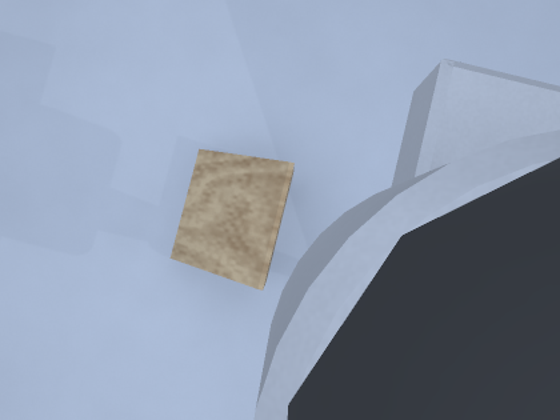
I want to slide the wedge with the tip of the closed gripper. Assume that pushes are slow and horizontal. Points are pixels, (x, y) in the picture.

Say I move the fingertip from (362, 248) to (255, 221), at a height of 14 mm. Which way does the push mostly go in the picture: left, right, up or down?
left

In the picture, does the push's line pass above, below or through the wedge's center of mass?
Through it

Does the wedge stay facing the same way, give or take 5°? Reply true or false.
true
